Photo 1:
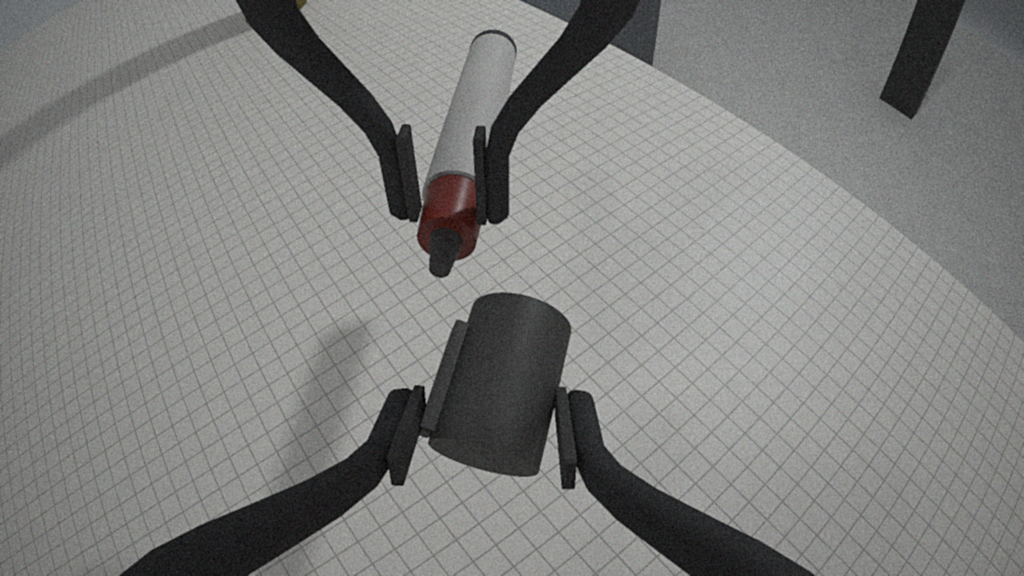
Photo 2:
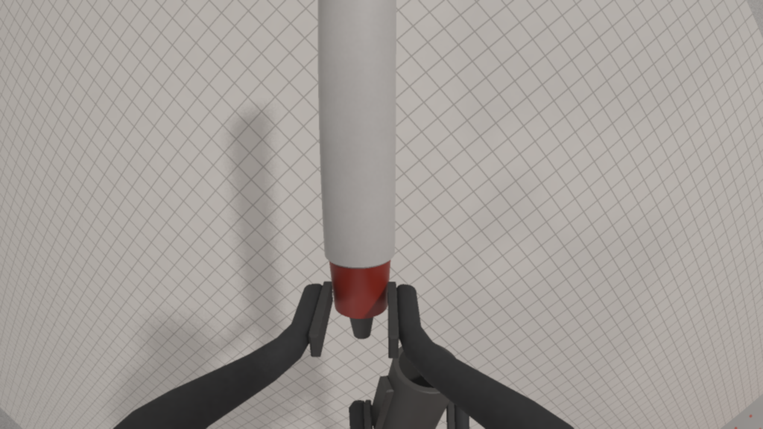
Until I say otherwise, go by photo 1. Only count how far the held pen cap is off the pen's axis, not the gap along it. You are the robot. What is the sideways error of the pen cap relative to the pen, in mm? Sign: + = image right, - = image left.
+18.5 mm
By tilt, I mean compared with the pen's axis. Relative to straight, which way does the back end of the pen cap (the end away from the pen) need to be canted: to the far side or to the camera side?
Camera side
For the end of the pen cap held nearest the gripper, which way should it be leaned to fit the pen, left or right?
right
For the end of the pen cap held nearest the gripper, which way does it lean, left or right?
left
